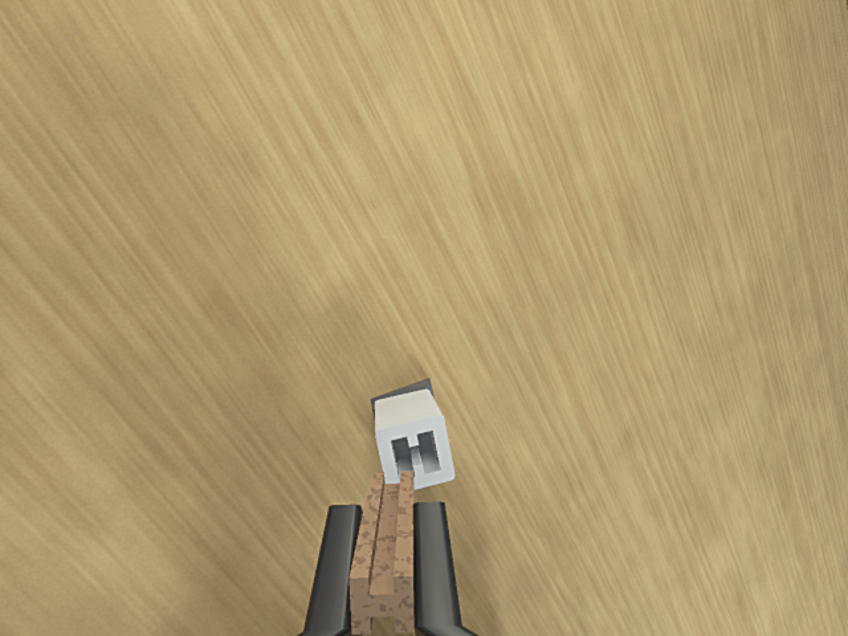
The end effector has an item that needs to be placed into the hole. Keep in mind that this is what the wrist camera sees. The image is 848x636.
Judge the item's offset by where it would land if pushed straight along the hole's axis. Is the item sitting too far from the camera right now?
Yes
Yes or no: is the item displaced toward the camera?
No
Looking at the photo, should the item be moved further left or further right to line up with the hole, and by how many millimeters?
Further right, 9.3 mm
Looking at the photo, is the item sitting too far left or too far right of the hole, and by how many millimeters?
Too far left, 9.3 mm
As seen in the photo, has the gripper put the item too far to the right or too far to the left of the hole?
It has put it too far to the left.
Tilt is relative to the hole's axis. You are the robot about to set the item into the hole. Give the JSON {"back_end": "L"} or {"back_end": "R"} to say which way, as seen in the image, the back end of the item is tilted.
{"back_end": "L"}
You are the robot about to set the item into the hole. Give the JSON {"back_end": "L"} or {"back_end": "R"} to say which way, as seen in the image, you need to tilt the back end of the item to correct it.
{"back_end": "R"}
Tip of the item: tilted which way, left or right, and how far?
7° to the right
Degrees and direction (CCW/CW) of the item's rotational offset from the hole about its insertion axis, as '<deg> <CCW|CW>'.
10 CW
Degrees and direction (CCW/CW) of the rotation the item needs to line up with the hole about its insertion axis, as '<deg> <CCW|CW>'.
10 CCW
